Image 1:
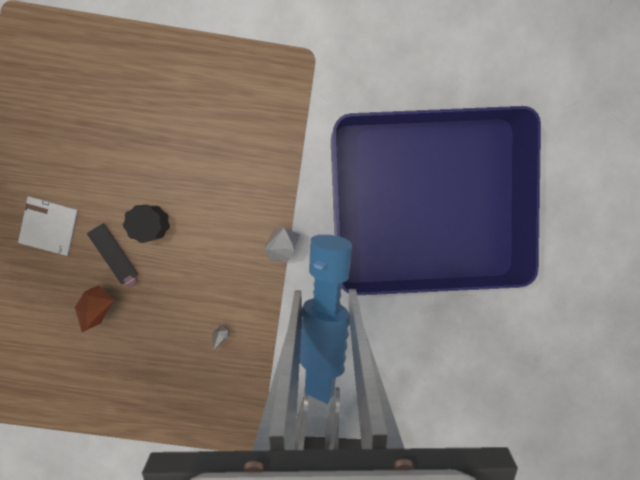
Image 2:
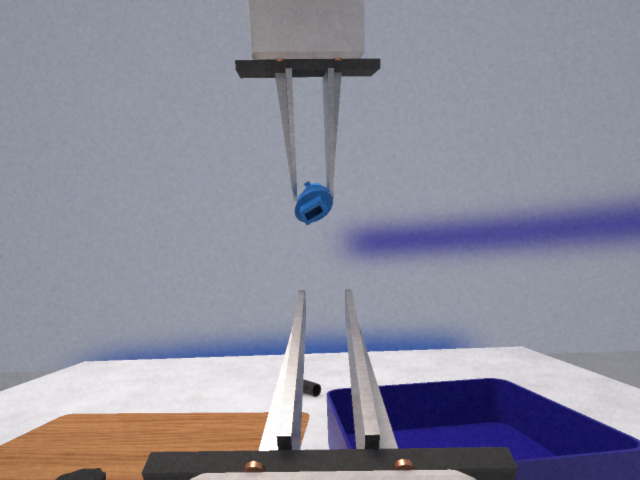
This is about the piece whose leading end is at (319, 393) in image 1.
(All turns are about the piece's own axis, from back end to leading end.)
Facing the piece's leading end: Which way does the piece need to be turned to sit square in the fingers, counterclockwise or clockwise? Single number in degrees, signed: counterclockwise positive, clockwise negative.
-29
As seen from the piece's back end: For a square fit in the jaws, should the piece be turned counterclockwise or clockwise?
counterclockwise
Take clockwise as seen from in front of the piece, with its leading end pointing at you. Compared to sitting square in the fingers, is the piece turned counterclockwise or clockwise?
counterclockwise
